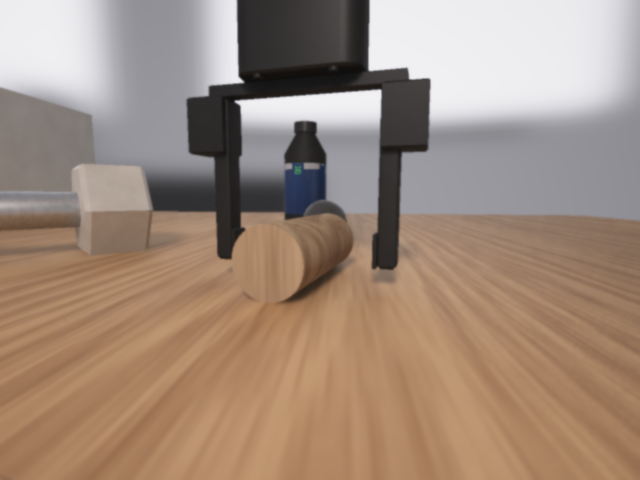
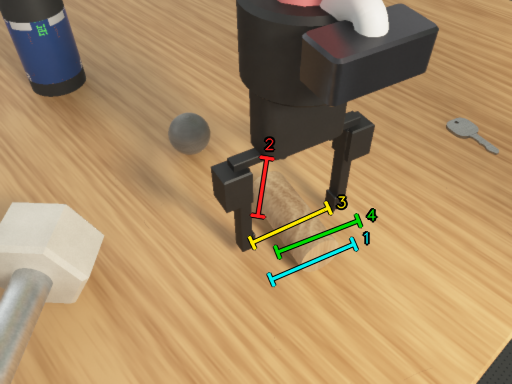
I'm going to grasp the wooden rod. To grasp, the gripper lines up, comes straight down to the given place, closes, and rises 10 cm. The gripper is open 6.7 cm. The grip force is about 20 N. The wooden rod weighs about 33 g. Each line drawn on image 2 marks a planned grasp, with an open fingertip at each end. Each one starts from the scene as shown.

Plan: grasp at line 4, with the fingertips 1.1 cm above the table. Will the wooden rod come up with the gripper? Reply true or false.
true

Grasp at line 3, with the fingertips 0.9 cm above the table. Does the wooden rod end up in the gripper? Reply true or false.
true

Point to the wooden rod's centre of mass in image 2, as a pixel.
[291, 219]
